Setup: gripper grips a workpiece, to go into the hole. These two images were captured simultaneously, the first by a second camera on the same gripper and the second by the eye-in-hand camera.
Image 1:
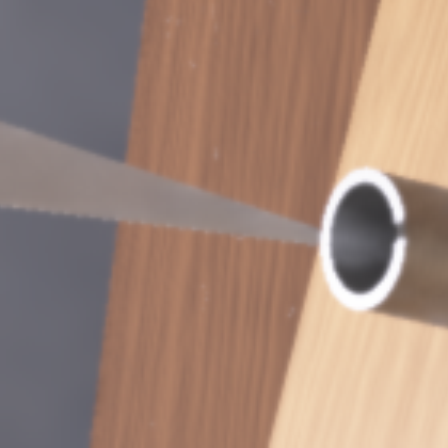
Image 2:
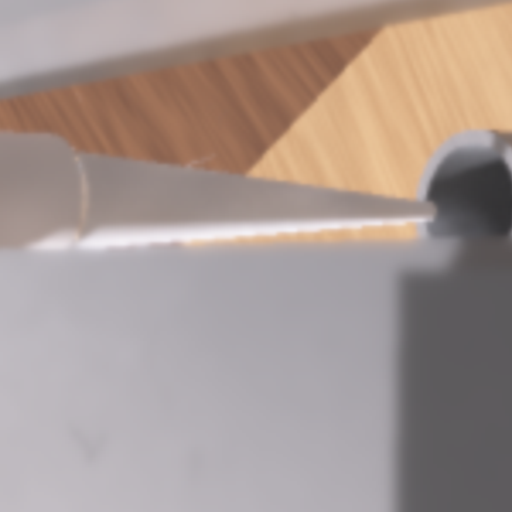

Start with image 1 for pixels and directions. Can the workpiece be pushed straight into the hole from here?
Yes. It's lined up and straight, so push it straight in.
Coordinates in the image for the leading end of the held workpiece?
[316, 236]
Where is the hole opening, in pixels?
[361, 237]
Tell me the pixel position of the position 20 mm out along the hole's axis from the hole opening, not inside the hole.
[187, 197]
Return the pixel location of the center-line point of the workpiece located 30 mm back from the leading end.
[48, 175]
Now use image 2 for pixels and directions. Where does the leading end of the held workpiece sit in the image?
[429, 211]
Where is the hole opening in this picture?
[469, 207]
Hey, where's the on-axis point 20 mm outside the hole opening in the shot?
[285, 200]
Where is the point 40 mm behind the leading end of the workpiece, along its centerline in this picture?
[34, 199]
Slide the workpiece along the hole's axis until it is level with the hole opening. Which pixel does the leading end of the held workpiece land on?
[476, 212]
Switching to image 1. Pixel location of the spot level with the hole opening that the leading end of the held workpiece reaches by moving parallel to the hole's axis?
[361, 247]
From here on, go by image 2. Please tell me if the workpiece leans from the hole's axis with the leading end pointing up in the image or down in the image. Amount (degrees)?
0°
